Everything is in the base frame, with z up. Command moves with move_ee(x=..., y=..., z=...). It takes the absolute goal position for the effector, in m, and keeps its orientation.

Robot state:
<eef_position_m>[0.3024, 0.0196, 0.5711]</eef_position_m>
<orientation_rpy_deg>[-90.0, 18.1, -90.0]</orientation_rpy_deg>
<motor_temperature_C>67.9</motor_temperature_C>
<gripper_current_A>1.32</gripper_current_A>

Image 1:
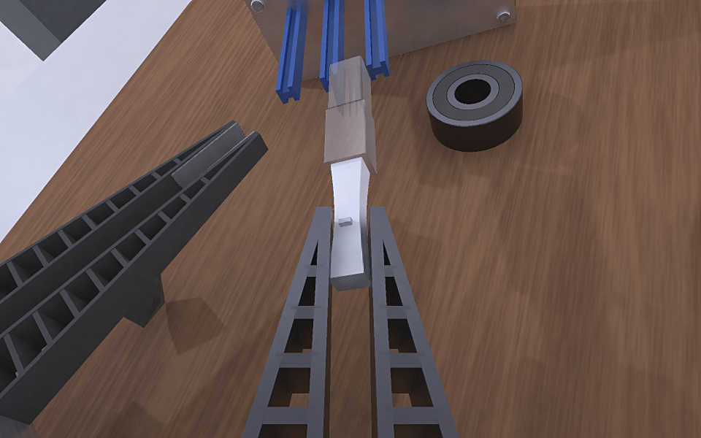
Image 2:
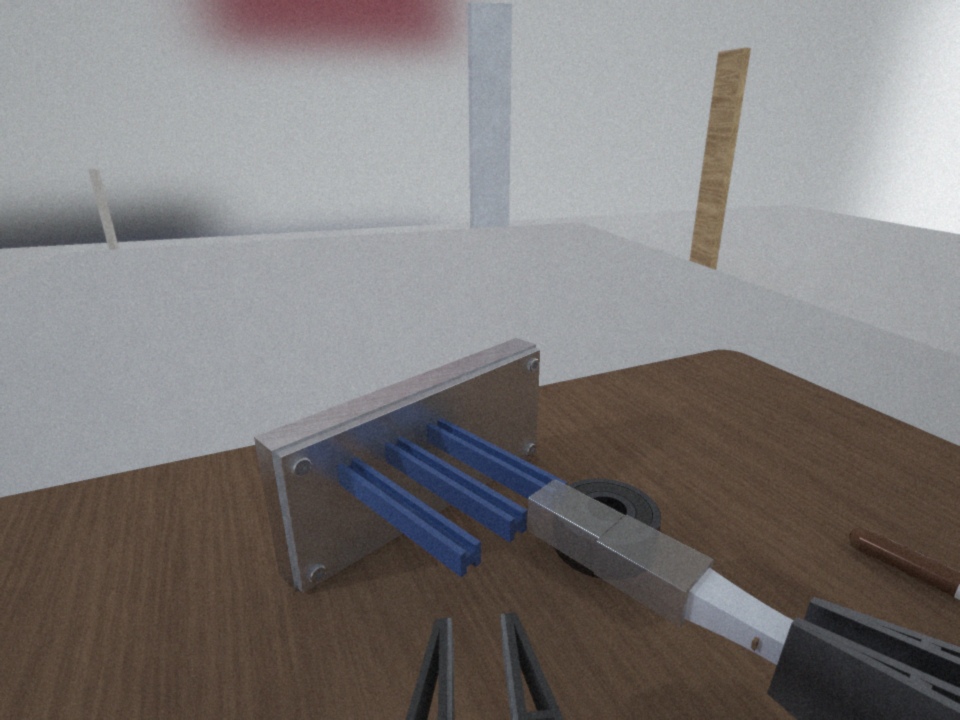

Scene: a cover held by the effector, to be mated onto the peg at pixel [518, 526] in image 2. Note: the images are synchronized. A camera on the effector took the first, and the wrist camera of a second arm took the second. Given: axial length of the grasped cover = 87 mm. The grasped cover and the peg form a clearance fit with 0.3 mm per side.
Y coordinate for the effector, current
0.0196 m
